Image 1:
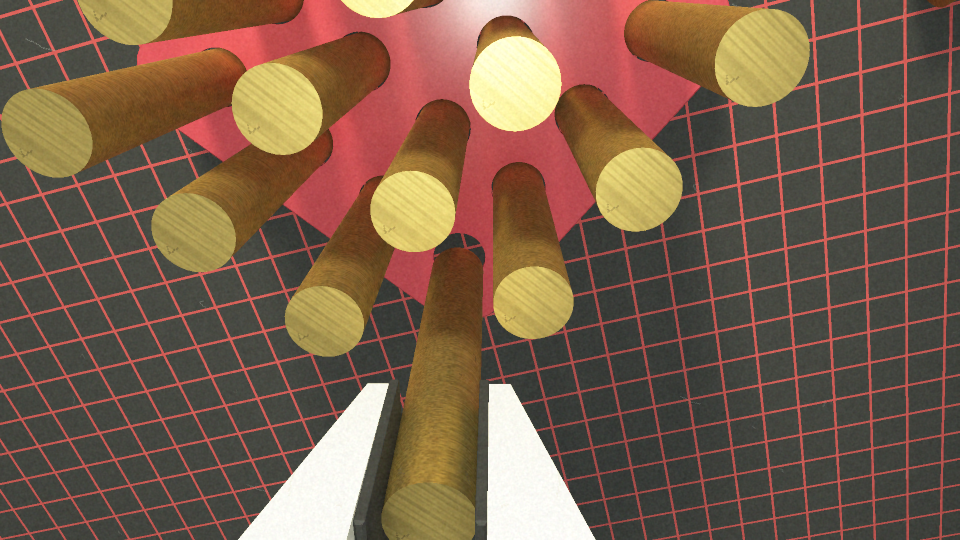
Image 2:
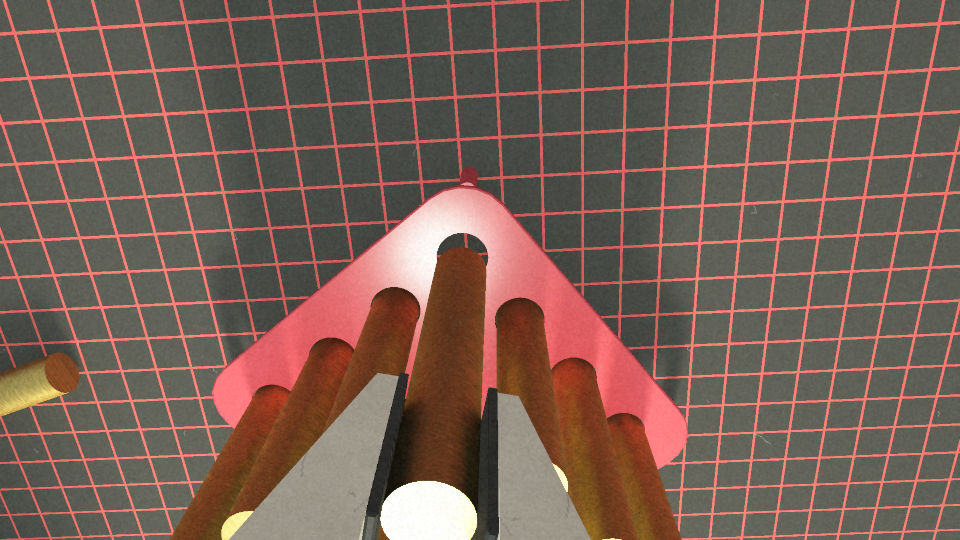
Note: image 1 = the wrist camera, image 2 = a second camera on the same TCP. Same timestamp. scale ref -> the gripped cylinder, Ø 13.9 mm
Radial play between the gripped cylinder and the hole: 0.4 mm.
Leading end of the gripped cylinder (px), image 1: (457, 271)
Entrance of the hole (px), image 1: (459, 257)
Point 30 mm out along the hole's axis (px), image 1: (453, 302)
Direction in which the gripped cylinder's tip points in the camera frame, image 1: [0.00, -0.40, 0.92]
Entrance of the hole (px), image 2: (462, 257)
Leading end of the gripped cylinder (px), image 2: (460, 271)
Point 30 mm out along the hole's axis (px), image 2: (456, 302)
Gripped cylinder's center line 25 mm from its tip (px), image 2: (455, 312)
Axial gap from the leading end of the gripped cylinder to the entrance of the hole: 10.2 mm
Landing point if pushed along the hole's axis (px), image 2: (462, 257)
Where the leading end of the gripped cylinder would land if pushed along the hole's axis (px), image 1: (459, 257)

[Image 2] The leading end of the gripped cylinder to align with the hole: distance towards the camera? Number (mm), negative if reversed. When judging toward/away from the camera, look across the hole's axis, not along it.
0.0
